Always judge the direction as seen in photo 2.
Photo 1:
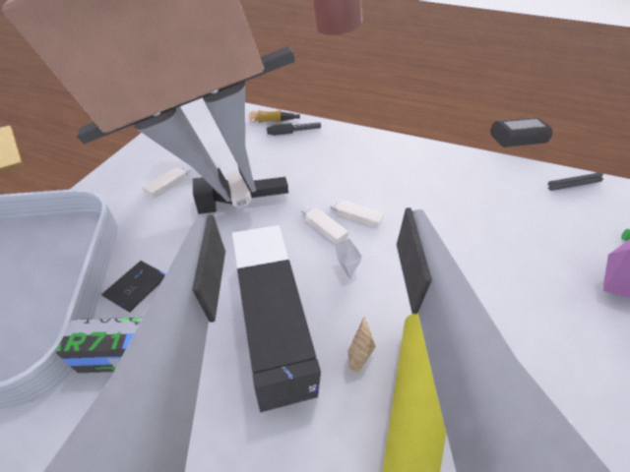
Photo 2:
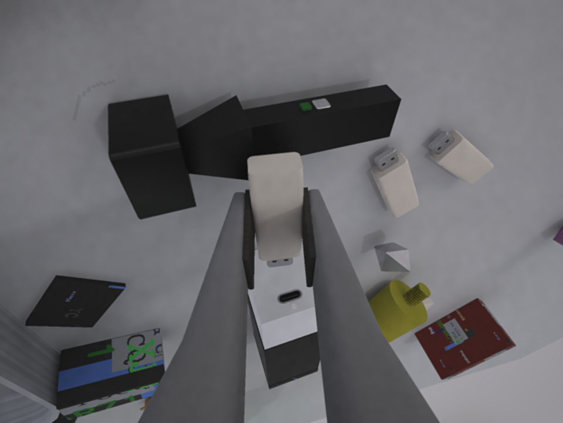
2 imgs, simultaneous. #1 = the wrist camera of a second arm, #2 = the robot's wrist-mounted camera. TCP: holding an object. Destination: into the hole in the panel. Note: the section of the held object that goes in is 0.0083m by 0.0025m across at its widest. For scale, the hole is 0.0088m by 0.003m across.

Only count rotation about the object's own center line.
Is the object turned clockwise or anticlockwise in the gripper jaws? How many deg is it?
5° anticlockwise
